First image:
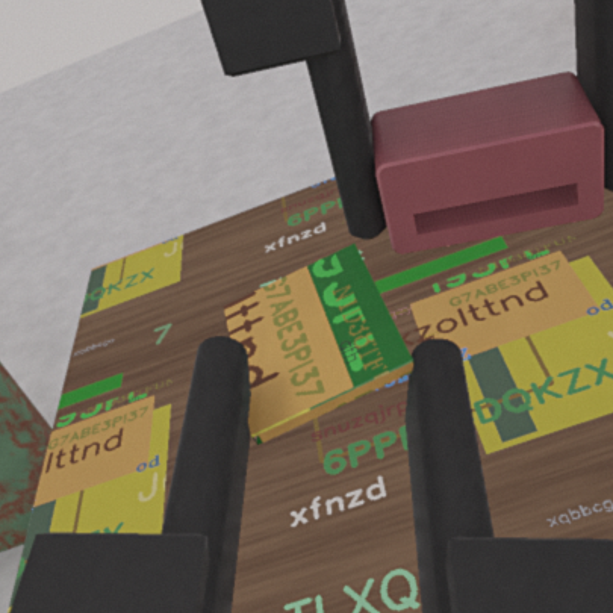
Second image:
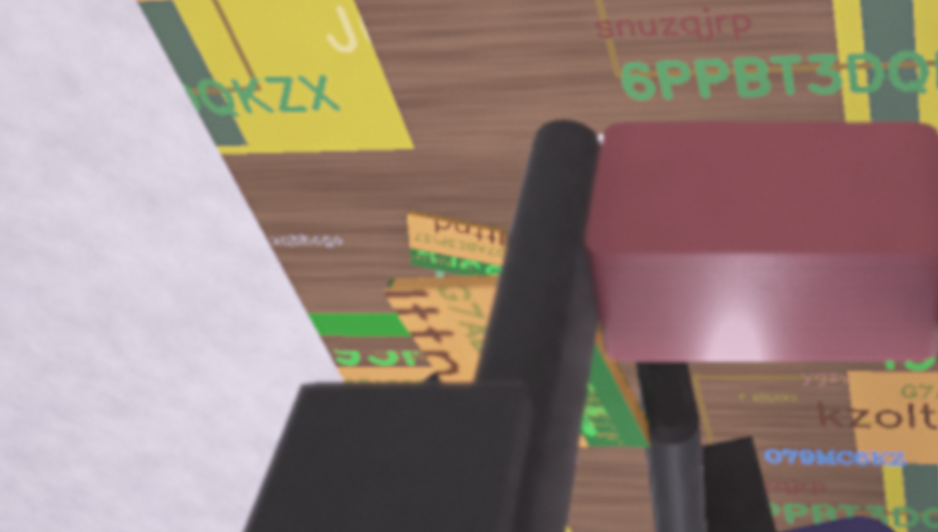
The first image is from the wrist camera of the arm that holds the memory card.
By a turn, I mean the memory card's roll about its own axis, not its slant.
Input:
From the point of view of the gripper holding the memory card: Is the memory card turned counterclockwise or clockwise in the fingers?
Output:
counterclockwise
